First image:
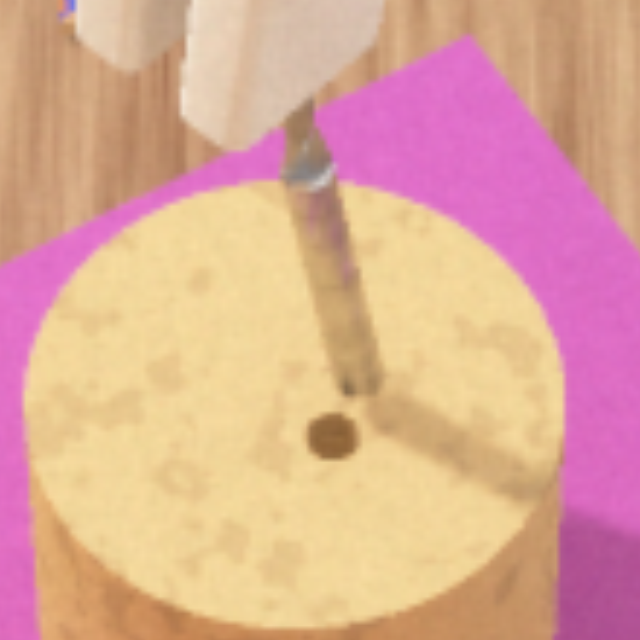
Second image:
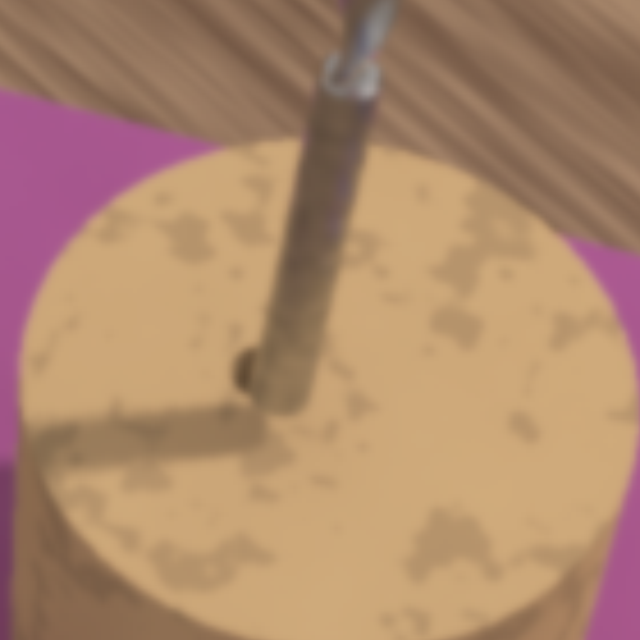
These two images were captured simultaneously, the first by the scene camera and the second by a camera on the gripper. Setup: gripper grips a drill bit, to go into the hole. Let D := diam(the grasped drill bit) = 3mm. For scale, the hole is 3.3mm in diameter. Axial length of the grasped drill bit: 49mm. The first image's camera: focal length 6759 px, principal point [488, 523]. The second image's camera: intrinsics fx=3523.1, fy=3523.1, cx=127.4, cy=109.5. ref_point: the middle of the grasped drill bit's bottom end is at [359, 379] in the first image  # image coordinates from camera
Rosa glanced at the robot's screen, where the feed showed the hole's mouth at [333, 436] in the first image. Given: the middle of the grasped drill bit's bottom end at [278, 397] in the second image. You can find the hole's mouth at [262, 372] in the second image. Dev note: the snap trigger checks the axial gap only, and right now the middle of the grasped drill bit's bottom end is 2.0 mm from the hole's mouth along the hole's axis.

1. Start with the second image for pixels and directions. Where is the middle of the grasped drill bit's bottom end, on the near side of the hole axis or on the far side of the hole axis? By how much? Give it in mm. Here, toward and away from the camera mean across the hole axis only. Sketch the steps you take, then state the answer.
The second image: bottom at [278, 397], hole at [262, 372]
The first image: bottom at [359, 379], hole at [333, 436]
Let g be the gap along the axis, d the offset away from the second image's camera, and s the offset to the right in the second image
s ≈ 1.0 mm
In the second image it looks -1.1 mm out along the axis: 0.58 g + 0.82 d = -1.1
In the first image it looks 3.3 mm out along the axis: 0.55 g - 0.54 d + 0.63 s = 3.3
Solving: g = 2.1 mm, d = -2.8 mm
Answer: 2.8 mm to the near side
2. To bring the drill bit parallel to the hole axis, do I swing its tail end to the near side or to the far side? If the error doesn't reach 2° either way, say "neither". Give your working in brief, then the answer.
Bottom at [278, 397]
20 mm back along its center line: [344, 104]
If it were straight, that would be at [313, 142]
The difference has a component of 44.8 px to the far side
At about 17.25 px/mm, that's 44.8 / 17.25 = 2.6 mm
Its tail end leans asin(2.6 / 20) = 7° that way, so its bottom points to the near side
Answer: near side
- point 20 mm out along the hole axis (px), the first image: [333, 233]
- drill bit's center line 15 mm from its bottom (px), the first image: [323, 237]
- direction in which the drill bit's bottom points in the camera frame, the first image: [0.12, 0.50, 0.86]
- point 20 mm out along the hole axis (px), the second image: [294, 120]
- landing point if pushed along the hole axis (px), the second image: [275, 420]
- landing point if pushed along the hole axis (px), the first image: [359, 399]
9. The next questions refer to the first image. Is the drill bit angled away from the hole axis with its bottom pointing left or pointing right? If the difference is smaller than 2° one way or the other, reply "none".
right
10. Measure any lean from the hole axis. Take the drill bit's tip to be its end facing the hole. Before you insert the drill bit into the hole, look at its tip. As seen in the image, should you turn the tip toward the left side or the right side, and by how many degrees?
The left side, 8 degrees
